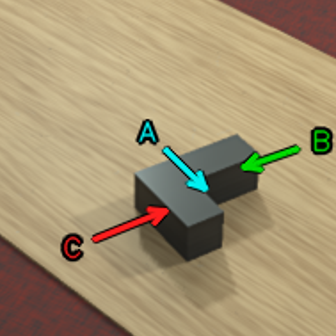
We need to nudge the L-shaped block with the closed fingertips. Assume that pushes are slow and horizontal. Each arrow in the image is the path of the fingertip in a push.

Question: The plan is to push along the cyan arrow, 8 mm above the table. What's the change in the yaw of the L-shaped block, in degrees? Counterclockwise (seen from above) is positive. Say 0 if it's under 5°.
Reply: -40
